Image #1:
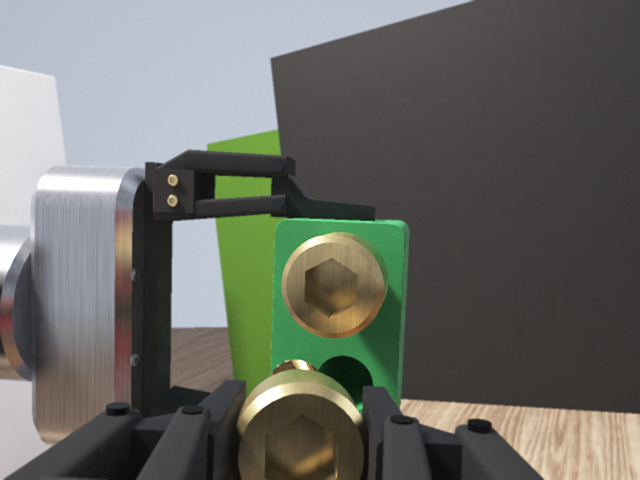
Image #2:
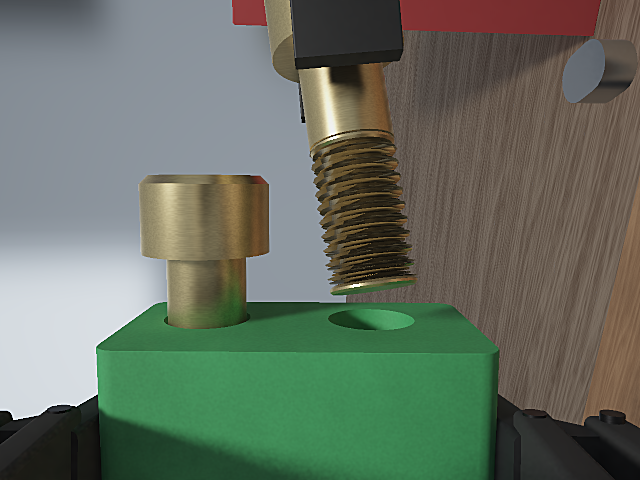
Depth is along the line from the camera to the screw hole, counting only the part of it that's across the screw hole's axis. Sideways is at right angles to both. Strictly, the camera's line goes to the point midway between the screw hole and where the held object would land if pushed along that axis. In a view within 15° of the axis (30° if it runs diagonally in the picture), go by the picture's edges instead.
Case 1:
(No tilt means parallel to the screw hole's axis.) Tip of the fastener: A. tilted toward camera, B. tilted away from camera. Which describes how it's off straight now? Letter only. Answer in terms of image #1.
B

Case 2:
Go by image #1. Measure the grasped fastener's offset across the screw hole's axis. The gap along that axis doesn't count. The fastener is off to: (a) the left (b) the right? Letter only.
a

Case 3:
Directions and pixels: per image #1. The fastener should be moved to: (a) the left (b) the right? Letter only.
b

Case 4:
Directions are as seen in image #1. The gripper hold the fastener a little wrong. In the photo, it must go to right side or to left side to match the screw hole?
Right side

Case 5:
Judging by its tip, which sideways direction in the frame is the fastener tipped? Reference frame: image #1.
Left
